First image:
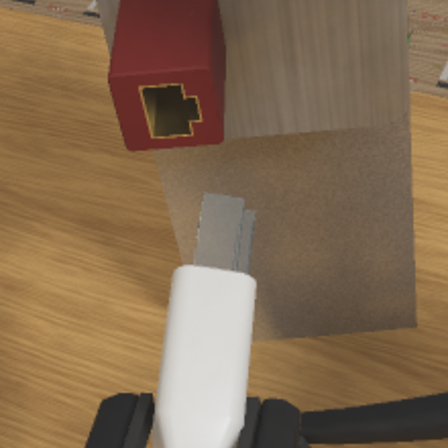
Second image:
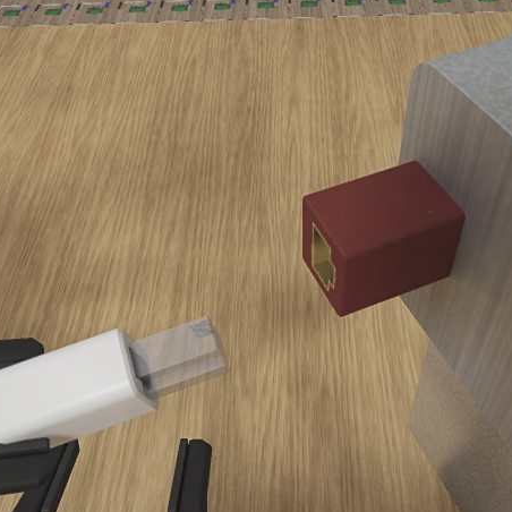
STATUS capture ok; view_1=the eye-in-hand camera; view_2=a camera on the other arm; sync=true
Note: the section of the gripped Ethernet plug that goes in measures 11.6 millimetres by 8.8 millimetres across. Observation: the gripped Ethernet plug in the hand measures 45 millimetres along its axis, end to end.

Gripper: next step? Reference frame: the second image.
Swing the gripped Ethernet plug's rear end 11 degrees to the near side, pivoting on its tip. Twist it 15 degrees counterclockwise, as seen from its rear end. Move the gripped Ethernet plug 8.6 mm toward the top of the picture and 6.2 mm to the far side. Then slide it straight in.
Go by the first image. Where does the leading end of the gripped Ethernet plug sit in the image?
(221, 213)
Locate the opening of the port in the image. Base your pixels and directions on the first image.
(166, 111)
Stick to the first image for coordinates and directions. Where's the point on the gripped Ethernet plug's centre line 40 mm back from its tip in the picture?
(195, 440)
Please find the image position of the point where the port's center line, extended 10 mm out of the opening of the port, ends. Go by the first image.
(163, 150)
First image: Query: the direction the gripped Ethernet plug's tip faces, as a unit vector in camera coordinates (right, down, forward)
[0.00, -0.78, 0.62]
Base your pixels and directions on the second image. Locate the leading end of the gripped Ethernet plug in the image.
(219, 341)
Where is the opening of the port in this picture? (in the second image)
(321, 257)
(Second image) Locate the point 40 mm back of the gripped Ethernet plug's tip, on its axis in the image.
(11, 415)
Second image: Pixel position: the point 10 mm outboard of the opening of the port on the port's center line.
(275, 273)
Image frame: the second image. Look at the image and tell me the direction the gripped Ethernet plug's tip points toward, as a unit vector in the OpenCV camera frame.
[0.94, -0.33, 0.03]
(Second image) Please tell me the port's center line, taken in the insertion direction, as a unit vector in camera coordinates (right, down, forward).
[0.92, -0.32, 0.22]
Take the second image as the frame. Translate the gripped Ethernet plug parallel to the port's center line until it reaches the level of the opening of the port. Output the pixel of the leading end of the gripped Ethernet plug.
(345, 295)
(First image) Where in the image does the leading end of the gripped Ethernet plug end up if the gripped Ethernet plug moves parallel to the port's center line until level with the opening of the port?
(223, 107)
